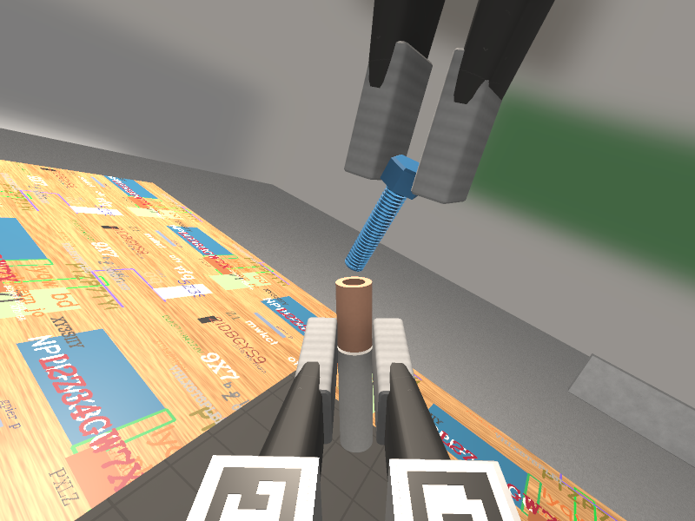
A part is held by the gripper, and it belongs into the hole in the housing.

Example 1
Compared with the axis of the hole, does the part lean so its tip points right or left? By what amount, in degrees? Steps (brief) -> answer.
Tip at (353, 264)
30 mm back along its center line: (407, 173)
If it were straight, that would be at (351, 154)
The difference has a component of 52.2 px right
At about 4.02 px/mm, that's 52.2 / 4.02 = 13.0 mm
Its back end leans asin(13.0 / 30) = 26° that way, so its tip points left
=> 26° left
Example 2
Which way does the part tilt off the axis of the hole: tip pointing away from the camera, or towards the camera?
Away
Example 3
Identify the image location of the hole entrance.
(353, 281)
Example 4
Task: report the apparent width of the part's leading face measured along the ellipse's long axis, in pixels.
20
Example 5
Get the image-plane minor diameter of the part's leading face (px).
11
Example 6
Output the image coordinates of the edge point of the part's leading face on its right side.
(362, 268)
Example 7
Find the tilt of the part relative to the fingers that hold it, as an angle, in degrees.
19
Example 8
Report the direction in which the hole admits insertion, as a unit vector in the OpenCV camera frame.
[0.02, 0.97, 0.24]
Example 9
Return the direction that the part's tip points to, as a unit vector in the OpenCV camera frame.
[-0.41, 0.72, 0.56]
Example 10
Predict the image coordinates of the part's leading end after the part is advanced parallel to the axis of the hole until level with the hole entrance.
(354, 281)
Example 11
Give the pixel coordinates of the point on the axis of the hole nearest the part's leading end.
(353, 264)
